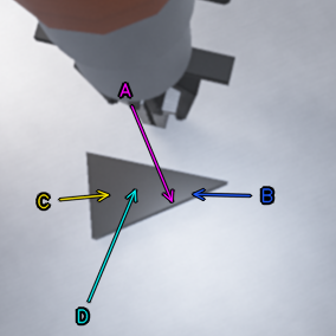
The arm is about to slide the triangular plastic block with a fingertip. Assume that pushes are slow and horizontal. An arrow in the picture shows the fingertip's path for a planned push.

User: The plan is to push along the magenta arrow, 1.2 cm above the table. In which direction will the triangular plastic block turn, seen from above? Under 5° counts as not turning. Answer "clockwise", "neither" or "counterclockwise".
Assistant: clockwise
